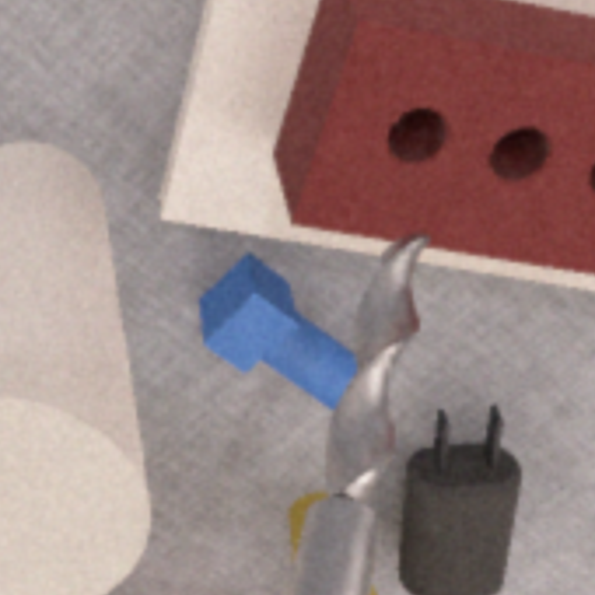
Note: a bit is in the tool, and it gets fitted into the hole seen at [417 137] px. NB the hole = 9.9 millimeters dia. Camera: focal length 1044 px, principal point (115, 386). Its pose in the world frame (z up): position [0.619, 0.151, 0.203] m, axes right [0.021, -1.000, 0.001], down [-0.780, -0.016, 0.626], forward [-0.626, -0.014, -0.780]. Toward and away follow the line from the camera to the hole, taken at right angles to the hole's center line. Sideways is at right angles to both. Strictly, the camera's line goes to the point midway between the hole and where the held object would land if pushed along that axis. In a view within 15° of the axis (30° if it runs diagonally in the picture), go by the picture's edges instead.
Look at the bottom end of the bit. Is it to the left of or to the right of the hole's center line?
left
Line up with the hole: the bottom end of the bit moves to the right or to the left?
right
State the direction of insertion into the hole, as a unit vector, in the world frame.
[0.00, 0.00, -1.00]
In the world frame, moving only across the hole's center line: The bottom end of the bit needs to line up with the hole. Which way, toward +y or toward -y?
-y
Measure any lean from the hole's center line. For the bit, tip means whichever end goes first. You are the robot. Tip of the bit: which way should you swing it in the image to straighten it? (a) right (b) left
b
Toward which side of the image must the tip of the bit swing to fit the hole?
Left
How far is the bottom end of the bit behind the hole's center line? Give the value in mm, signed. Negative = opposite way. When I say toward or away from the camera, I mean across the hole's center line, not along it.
0.7
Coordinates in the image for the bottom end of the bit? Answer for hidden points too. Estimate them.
(404, 249)
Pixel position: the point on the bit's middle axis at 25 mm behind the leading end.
(379, 363)
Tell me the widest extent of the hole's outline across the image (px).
62 px
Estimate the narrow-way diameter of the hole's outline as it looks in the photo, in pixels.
51 px
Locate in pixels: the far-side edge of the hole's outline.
(428, 160)
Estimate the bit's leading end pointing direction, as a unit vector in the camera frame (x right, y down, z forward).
[0.31, -0.71, 0.64]
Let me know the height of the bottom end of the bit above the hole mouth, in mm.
27.6 mm
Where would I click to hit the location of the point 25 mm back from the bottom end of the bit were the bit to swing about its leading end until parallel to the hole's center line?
(445, 347)
